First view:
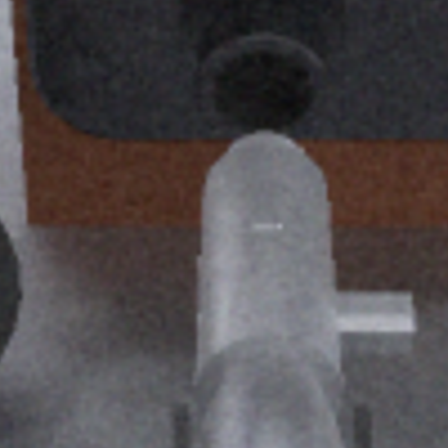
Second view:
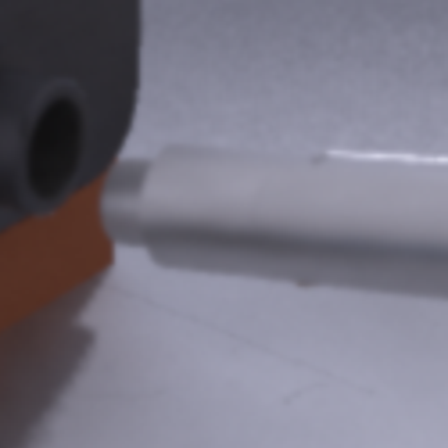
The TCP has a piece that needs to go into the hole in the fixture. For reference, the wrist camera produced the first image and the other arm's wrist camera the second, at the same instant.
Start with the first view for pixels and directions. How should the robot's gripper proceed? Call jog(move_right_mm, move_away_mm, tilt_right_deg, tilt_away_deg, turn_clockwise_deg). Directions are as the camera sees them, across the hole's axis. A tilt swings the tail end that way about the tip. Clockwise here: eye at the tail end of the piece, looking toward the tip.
jog(-0.1, -3.6, 0, 7, 0)
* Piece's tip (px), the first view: (264, 169)
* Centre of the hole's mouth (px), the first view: (262, 93)
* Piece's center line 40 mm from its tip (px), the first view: (269, 426)
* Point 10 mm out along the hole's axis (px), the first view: (263, 155)
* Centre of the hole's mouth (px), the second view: (56, 148)
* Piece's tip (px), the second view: (123, 200)
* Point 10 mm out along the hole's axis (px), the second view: (149, 170)
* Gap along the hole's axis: 7.3 mm
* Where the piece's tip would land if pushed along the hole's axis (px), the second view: (56, 184)
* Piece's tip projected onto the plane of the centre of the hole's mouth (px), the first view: (264, 124)
